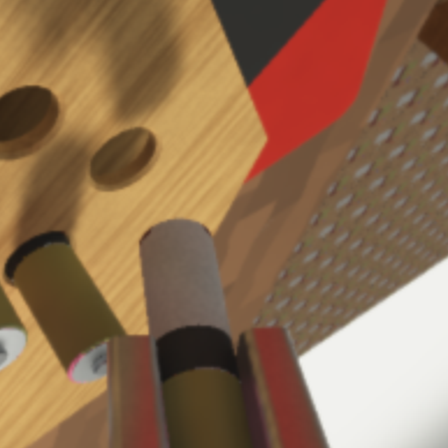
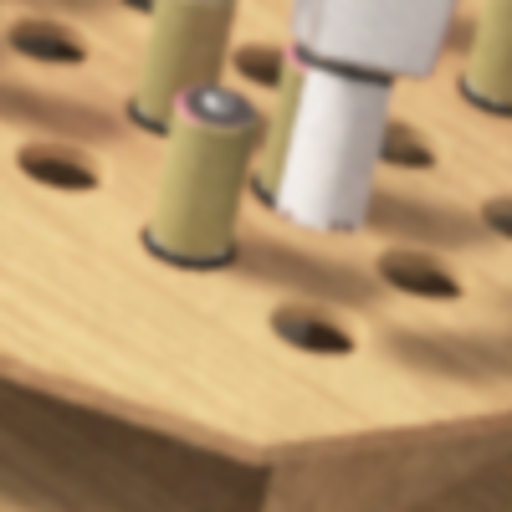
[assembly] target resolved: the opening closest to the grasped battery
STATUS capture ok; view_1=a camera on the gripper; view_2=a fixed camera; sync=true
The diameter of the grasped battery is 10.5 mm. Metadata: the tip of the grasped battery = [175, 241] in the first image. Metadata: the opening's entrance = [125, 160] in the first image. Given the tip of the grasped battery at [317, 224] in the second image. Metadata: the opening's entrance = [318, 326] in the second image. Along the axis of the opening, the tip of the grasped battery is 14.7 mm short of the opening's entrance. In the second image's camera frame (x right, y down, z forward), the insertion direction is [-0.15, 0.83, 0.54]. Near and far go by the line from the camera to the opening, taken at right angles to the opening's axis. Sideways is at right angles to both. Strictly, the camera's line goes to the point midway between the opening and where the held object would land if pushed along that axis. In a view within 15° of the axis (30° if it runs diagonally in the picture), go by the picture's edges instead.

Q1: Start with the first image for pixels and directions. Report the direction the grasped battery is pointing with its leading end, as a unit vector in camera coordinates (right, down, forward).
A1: [-0.10, -0.73, 0.68]

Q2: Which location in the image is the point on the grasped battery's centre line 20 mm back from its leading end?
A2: [193, 358]

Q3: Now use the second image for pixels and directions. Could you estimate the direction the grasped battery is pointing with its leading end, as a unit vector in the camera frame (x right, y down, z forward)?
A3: [-0.21, 0.97, 0.14]

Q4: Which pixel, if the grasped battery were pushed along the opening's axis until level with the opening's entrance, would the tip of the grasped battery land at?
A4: [294, 323]

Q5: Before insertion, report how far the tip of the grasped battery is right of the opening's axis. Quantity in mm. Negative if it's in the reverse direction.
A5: -2.9

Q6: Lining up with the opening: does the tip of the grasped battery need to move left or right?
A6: right

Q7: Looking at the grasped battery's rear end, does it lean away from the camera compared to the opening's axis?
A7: yes

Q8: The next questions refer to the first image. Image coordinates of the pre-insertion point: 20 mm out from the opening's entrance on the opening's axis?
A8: [196, 255]

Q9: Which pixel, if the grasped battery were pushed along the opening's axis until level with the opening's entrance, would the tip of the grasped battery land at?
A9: [125, 173]

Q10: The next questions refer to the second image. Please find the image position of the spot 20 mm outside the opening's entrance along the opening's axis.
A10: [350, 191]
